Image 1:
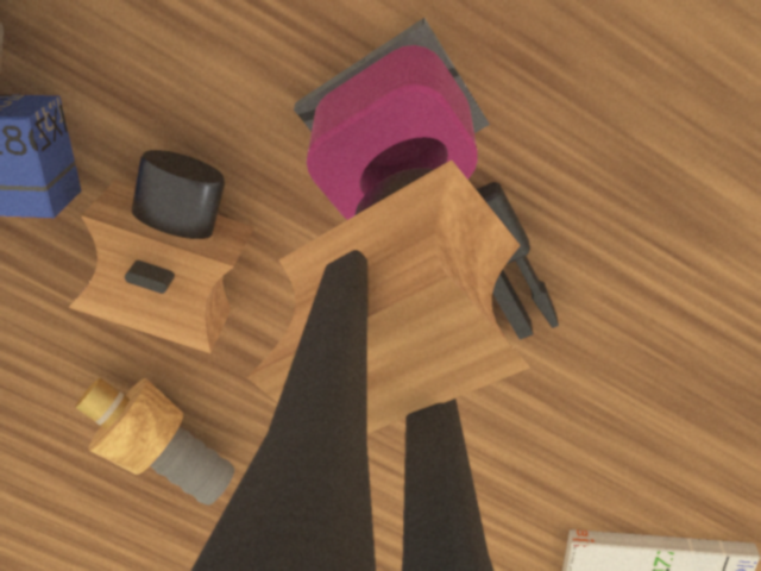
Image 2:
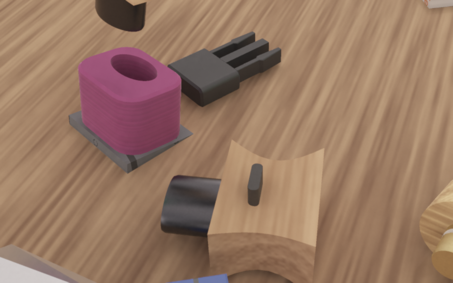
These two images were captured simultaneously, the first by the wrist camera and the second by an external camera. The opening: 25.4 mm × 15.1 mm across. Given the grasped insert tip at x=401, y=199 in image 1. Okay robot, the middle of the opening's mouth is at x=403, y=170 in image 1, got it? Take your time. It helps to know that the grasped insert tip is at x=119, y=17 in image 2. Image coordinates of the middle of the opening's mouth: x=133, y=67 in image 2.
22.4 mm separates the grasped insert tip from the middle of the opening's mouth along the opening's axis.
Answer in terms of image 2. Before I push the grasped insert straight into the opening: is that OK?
No. Swing the grasped insert's back end 4.3° to the left and 3.6° further from the camera, pivoting on its tip. Turn it 3.1° clockwise, as seen from its back end. Move the grasped insert 0.5 cm to the right and 0.1 cm further from the camera. Then guide it straight in.
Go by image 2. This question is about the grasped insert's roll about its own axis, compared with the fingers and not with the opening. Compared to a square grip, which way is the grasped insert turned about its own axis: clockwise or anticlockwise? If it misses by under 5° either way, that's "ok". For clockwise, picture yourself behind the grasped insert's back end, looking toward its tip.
ok
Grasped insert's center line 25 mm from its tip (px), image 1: x=394, y=271
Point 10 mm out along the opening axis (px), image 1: x=403, y=190
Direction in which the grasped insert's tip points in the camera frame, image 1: [0.08, -0.67, 0.73]
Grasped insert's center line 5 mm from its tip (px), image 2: x=120, y=6
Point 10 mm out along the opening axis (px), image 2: x=133, y=45
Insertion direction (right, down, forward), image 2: [-0.07, 0.81, 0.59]
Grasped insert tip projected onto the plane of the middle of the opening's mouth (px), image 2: x=121, y=68
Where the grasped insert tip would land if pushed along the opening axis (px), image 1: x=401, y=152
